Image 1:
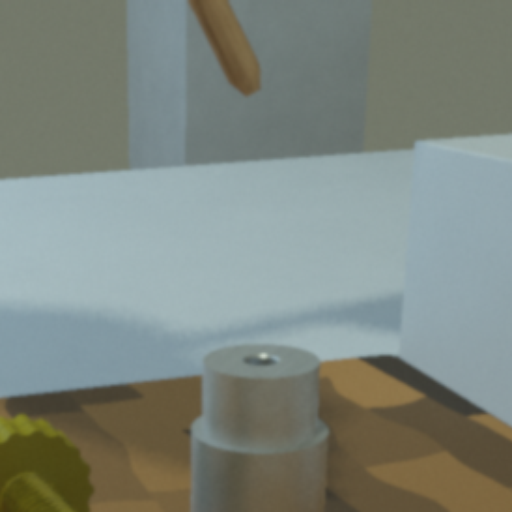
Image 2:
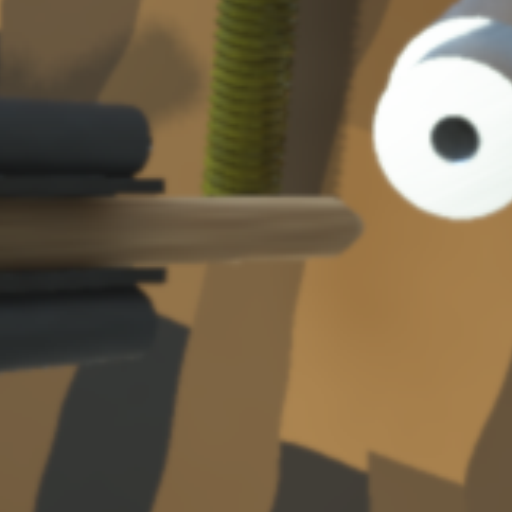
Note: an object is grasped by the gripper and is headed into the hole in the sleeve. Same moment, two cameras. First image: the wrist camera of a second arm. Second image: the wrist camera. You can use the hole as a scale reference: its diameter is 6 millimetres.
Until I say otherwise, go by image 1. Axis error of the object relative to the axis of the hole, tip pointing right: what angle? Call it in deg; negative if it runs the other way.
28

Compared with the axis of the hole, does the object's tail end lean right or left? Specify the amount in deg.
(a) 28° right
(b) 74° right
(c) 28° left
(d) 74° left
c

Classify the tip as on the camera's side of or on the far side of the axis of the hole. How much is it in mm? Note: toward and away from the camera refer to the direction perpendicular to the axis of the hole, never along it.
far side, 4.4 mm

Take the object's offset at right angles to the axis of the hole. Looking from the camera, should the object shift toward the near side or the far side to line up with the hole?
Near side
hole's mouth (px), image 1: (260, 360)
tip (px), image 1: (253, 92)
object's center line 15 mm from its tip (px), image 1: (211, 8)
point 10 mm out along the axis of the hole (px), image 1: (262, 304)
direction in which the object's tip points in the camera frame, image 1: [0.50, 0.83, 0.24]
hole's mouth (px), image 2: (455, 139)
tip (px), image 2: (352, 227)
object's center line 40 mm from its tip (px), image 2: (23, 234)
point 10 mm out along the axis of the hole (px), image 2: (434, 164)
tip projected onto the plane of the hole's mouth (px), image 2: (461, 101)
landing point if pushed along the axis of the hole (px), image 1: (247, 352)

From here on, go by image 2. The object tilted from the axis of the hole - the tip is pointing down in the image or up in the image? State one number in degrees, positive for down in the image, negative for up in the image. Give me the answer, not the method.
16
